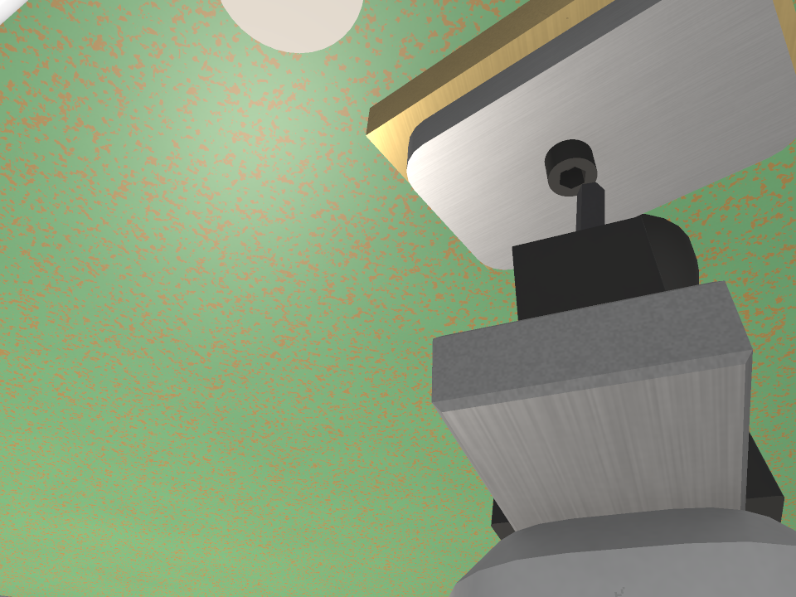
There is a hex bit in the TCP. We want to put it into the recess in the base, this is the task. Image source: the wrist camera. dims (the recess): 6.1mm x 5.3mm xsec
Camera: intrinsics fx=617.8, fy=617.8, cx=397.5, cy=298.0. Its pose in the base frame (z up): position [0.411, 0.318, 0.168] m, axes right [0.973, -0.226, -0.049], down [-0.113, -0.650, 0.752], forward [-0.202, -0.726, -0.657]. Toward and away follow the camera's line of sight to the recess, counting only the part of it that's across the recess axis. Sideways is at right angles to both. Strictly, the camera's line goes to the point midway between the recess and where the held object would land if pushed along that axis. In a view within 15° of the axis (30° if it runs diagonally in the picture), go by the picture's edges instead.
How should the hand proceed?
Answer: Tilt the hex bit's rear end 9 degrees right, pivoting on its tip. Turn it 16 degrees counterclockwise, as seen from its rear end. Shift the hex bit 3.0 mm left and 0.8 mm away from the camera. Then push it straight in.

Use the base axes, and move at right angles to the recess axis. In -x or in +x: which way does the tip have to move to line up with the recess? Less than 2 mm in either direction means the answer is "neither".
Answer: -x

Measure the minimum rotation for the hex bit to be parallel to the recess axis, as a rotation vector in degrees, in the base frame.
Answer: [0, 9, 0]

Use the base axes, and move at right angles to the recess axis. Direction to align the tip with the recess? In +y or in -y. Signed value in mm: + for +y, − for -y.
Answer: -1.3

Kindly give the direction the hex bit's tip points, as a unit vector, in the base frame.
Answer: [0.16, 0.00, -0.99]

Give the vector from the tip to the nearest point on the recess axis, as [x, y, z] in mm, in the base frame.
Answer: [-2.8, -1.3, 0.0]

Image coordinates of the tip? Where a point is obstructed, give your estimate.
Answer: (590, 190)

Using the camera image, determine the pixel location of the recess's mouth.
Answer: (572, 177)

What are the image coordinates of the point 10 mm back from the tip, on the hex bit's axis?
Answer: (590, 223)

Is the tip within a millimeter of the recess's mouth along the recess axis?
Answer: no

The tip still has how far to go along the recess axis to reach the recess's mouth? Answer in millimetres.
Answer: 6.7 mm

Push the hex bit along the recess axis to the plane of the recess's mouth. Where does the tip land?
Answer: (586, 170)

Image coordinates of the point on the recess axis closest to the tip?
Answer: (576, 197)
